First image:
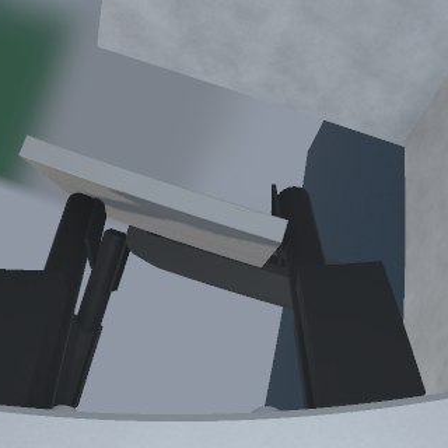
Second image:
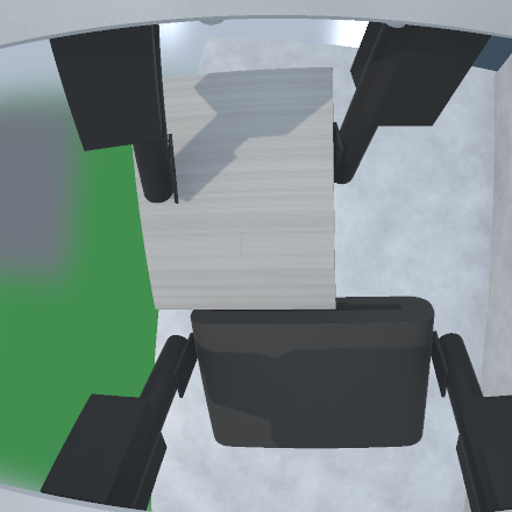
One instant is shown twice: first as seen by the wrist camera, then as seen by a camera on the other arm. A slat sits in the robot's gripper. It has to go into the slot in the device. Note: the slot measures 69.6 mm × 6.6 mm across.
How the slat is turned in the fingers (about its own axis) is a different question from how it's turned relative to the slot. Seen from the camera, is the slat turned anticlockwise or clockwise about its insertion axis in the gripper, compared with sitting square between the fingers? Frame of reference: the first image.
Clockwise
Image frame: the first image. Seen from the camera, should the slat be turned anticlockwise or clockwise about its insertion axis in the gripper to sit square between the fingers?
Anticlockwise
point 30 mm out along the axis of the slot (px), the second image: (302, 227)
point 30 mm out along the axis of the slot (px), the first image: (237, 244)
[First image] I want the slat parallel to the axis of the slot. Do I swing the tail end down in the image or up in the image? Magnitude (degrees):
0.0°
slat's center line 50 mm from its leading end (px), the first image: (162, 211)
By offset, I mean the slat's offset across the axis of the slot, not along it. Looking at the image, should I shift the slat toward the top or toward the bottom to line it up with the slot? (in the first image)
Shift it toward the bottom of the image.
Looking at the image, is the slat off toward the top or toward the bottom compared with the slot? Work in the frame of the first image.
It's off toward the top of the image.
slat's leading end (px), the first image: (177, 233)
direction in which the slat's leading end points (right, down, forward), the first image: [0.01, 0.35, 0.94]
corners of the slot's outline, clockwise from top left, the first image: (152, 217), (325, 270), (321, 286), (146, 233)
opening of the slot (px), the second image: (306, 306)
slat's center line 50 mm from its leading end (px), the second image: (231, 171)
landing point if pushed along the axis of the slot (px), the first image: (177, 233)
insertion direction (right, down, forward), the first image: [0.01, 0.35, 0.94]
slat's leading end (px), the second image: (243, 306)
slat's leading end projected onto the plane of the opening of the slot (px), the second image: (243, 306)
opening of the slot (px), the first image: (236, 252)
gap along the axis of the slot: 0.1 mm
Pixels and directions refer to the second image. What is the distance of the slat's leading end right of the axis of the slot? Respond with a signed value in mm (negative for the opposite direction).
-23.2
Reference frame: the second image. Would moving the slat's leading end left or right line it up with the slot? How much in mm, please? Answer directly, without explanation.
right, 23.2 mm
